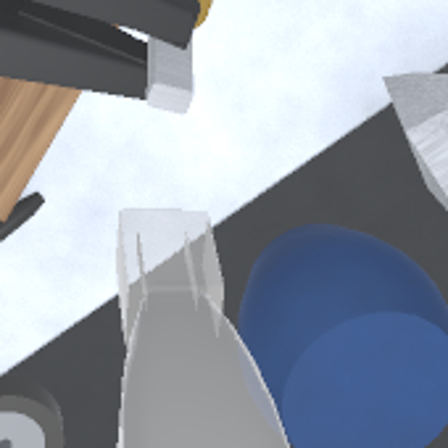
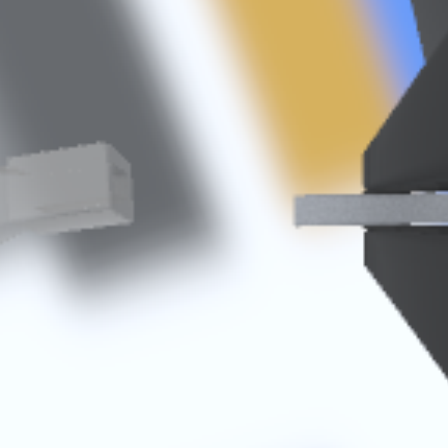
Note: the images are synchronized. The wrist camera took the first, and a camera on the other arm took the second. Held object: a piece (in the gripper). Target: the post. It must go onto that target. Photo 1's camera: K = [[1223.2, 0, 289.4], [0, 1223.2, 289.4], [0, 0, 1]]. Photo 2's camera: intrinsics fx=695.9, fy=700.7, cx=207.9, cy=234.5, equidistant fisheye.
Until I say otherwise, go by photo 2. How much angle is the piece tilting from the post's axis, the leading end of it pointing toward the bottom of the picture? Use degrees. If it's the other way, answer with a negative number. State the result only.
-6
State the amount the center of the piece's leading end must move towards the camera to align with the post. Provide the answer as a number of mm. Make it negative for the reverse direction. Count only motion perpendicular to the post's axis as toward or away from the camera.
0.3
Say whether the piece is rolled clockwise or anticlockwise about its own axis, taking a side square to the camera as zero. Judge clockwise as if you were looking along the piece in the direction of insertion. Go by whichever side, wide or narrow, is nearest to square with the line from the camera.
anticlockwise
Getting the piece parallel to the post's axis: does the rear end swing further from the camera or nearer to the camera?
nearer
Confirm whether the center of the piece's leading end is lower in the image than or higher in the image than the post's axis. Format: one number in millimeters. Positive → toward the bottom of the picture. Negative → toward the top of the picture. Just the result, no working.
-4.9
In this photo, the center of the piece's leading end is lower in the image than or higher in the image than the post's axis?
higher
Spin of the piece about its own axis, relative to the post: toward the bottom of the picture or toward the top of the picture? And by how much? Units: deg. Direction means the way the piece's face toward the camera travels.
12 deg up
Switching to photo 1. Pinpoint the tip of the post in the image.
(169, 98)
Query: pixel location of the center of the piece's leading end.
(161, 238)
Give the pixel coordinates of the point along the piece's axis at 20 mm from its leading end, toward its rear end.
(176, 331)
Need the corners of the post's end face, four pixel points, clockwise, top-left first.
(153, 81), (194, 92), (186, 115), (145, 105)
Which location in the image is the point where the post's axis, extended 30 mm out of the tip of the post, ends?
(169, 226)
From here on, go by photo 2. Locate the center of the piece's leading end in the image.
(121, 183)
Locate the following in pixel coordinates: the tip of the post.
(294, 210)
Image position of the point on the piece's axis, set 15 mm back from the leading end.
(36, 196)
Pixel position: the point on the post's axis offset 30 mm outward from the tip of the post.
(105, 214)
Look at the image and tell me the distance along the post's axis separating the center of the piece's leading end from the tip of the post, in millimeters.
27.4
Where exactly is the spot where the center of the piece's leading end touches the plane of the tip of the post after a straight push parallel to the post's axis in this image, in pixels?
(293, 179)
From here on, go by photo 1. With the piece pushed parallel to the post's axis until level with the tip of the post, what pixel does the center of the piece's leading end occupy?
(162, 123)
